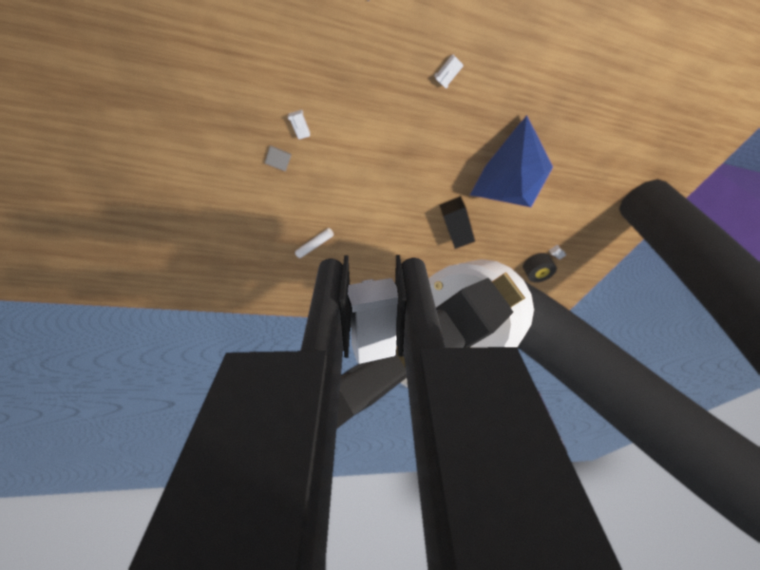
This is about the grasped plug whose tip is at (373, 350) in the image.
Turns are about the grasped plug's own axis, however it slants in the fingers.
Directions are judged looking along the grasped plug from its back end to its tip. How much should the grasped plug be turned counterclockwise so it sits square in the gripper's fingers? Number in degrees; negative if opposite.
-15
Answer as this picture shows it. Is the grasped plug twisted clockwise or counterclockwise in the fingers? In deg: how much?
15° counterclockwise
